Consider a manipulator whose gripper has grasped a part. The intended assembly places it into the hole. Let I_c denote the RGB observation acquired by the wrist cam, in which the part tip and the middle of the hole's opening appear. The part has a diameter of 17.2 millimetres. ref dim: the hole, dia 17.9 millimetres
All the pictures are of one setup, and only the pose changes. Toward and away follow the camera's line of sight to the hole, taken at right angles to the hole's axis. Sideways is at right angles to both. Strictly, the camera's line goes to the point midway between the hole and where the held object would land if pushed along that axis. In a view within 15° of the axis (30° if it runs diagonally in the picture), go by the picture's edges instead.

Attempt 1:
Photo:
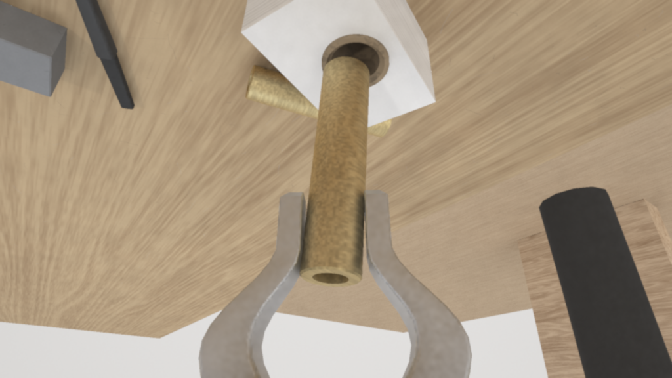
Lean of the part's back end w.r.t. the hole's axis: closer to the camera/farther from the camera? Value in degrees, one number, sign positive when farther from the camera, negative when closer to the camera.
0
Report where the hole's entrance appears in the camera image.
x=355, y=65
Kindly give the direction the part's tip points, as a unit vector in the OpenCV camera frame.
[0.07, -0.87, 0.49]

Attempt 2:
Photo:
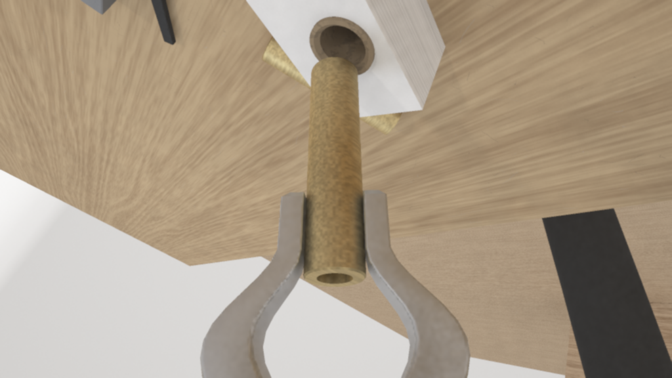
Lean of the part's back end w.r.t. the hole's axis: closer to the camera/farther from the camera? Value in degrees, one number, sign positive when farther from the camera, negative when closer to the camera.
-9
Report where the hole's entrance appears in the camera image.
x=340, y=49
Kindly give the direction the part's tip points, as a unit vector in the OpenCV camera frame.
[0.00, -0.87, 0.49]

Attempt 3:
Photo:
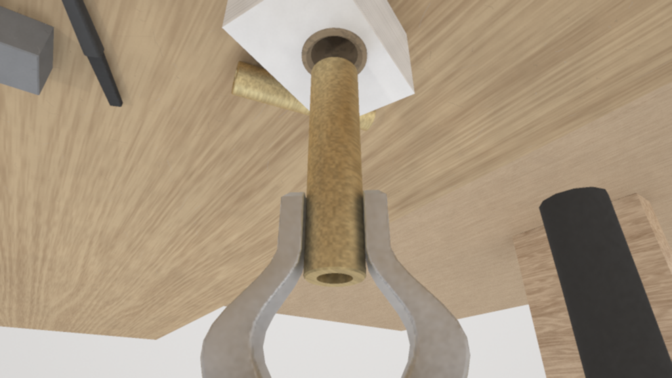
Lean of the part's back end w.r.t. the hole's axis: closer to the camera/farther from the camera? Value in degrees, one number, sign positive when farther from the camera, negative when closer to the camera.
0
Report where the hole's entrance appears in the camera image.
x=334, y=58
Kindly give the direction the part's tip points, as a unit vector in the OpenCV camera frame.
[0.00, -0.87, 0.49]

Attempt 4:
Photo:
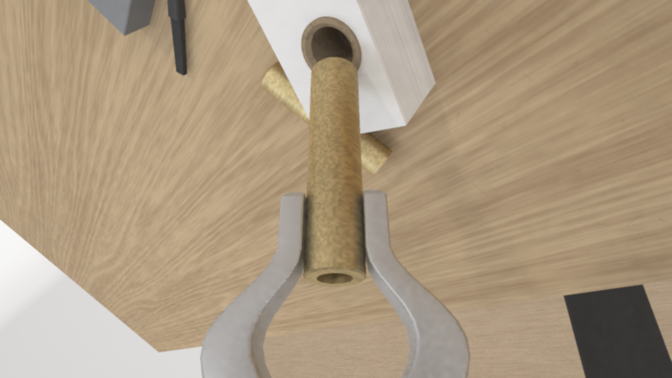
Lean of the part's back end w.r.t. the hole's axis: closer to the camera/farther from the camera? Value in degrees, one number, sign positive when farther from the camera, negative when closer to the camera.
-8
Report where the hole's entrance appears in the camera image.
x=329, y=52
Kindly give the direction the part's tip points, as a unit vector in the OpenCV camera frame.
[0.00, -0.87, 0.49]

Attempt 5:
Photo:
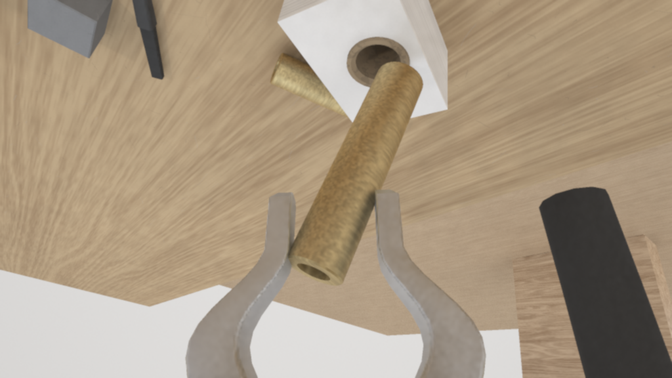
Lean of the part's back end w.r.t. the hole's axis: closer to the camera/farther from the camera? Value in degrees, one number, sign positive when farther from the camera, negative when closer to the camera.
0
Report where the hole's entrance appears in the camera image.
x=377, y=66
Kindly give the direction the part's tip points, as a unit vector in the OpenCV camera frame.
[0.38, -0.81, 0.44]

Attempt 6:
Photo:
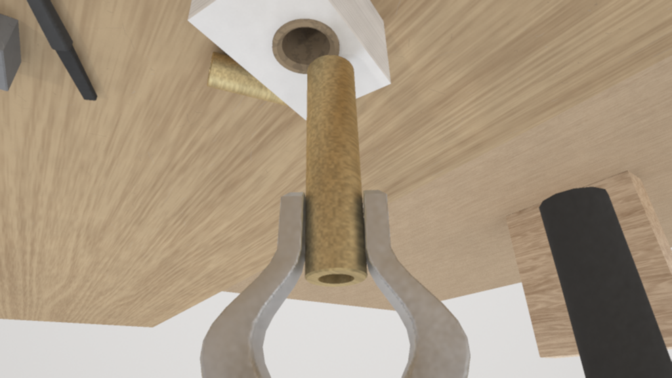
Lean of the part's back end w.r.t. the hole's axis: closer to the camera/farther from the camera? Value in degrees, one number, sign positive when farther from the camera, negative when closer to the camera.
-1
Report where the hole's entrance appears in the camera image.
x=306, y=50
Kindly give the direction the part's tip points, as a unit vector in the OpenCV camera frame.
[-0.03, -0.88, 0.47]

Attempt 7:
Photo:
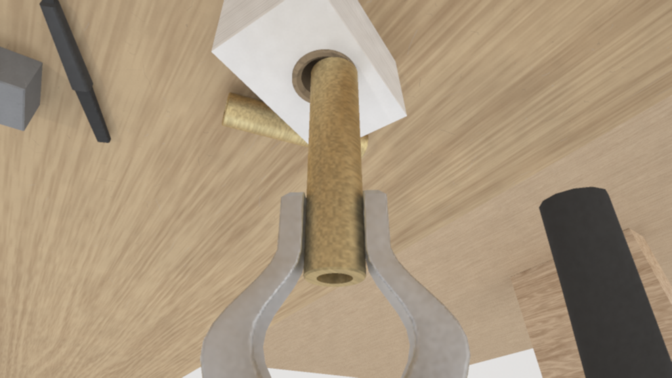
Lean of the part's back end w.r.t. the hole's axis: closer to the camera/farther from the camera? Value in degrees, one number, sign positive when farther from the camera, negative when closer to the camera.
7
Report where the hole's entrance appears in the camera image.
x=325, y=80
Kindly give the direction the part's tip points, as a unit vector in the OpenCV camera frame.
[0.00, -0.87, 0.49]

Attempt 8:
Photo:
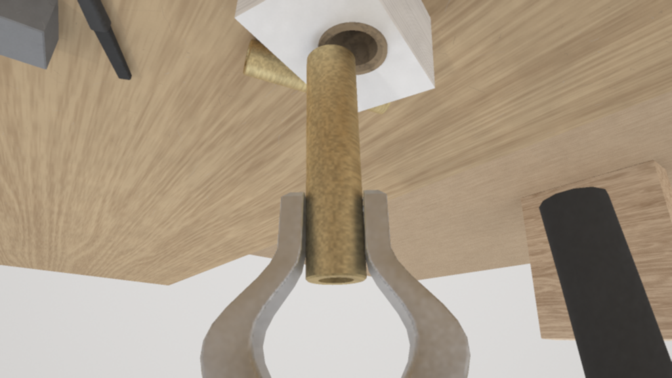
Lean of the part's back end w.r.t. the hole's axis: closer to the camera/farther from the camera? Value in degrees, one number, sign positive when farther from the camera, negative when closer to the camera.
0
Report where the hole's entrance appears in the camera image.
x=352, y=52
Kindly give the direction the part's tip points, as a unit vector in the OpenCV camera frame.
[-0.02, -0.92, 0.38]
